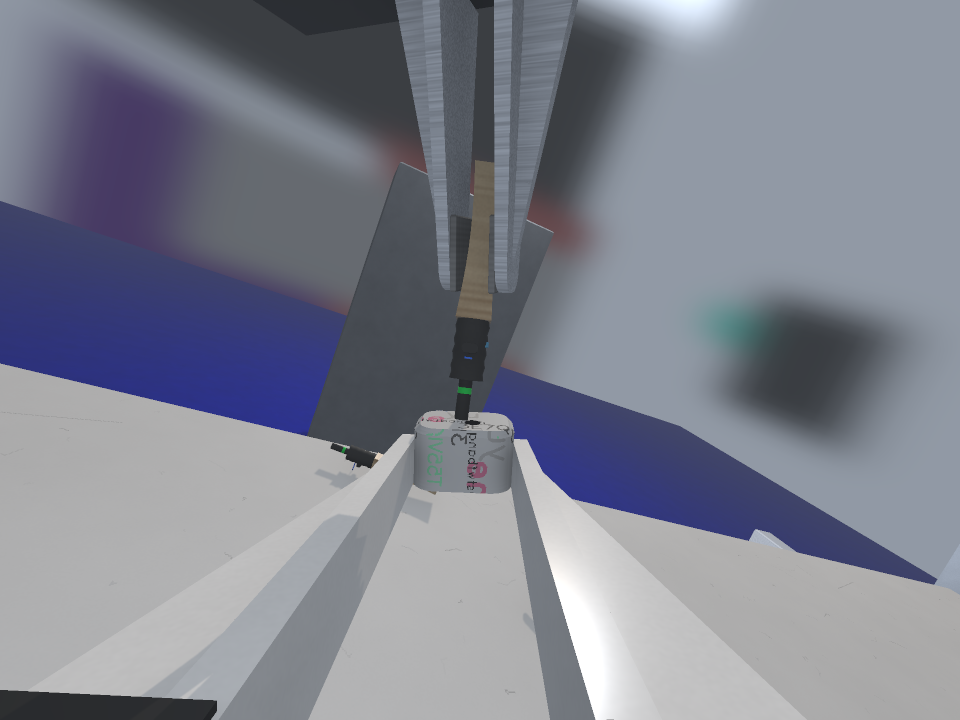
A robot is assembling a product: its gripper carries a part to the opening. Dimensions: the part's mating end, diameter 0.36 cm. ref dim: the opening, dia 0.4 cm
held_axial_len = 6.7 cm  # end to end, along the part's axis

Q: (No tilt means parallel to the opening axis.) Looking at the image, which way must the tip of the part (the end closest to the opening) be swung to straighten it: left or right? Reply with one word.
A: right
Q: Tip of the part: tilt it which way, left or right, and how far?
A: 5° to the right
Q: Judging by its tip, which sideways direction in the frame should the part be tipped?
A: Right
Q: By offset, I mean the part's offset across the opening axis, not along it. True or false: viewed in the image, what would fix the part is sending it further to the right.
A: True
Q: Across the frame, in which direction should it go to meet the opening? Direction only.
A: right
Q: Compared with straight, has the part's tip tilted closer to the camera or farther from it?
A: Closer to the camera.
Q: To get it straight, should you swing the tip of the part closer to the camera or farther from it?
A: farther
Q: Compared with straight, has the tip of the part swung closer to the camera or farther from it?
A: closer
